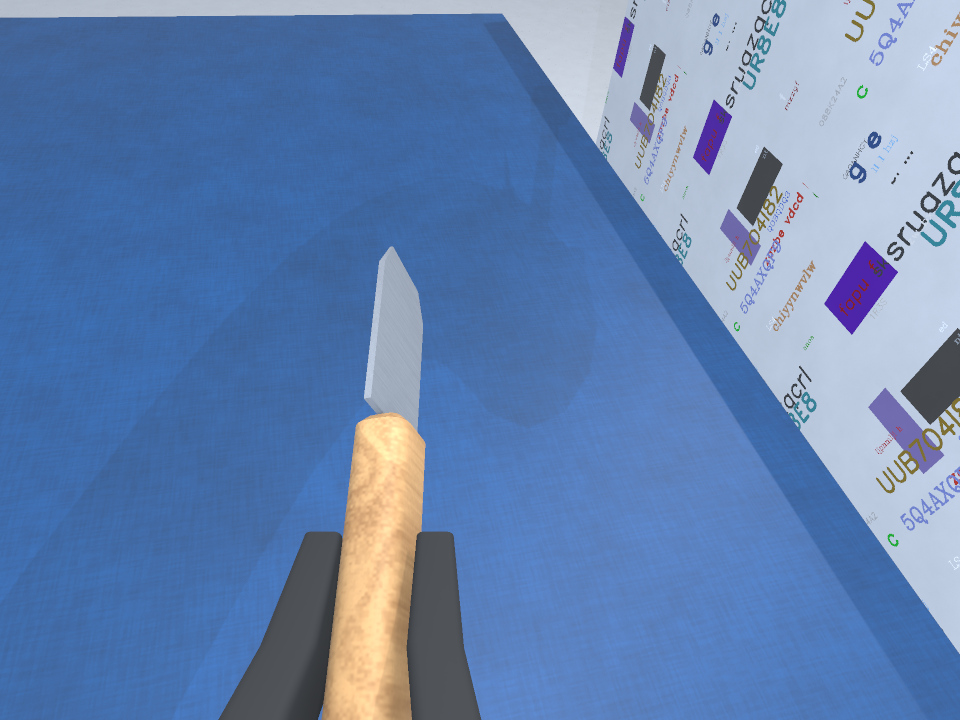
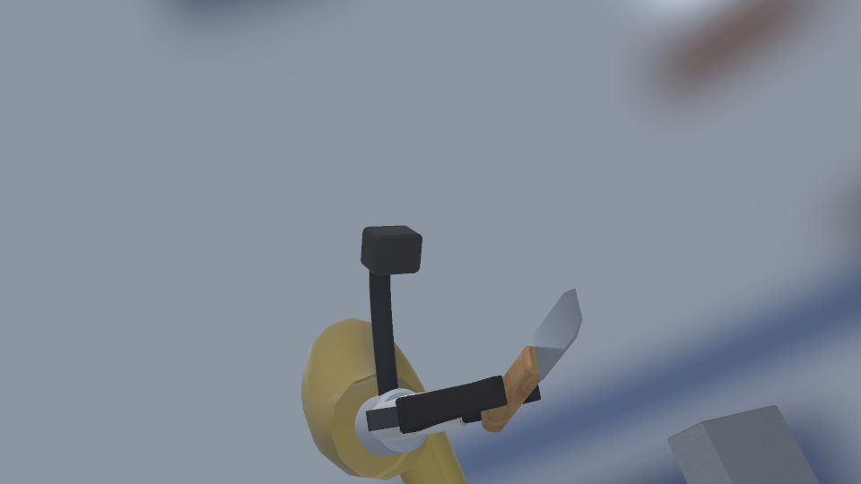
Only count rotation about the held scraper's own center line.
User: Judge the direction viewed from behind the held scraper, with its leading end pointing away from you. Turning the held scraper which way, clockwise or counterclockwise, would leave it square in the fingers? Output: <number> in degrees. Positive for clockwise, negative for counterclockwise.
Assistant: 16

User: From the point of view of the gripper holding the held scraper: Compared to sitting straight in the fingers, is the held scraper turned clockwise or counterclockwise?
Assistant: counterclockwise

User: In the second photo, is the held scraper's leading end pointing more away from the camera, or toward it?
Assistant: toward

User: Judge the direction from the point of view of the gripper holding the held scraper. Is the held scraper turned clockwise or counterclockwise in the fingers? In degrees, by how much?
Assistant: 16 degrees counterclockwise
